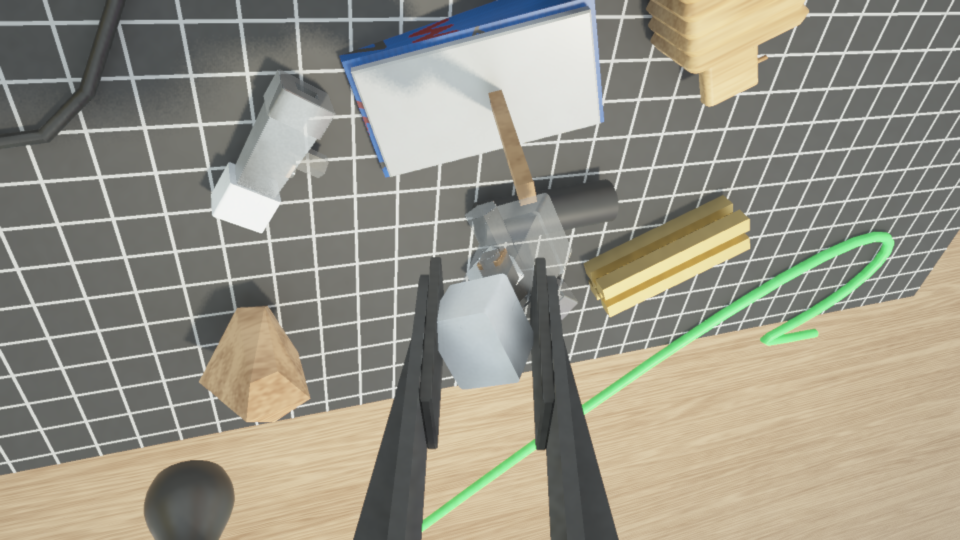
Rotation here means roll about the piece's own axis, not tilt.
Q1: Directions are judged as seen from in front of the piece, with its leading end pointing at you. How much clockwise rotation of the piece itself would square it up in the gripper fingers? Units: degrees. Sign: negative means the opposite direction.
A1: -25
